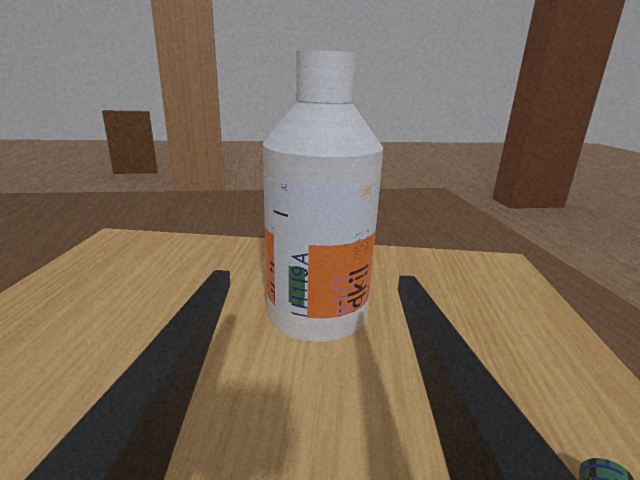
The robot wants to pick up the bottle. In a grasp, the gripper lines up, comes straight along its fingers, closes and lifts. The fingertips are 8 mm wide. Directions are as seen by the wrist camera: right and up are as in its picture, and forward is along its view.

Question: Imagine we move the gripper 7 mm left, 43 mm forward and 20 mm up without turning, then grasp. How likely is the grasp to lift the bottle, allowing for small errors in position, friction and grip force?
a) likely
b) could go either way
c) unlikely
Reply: c
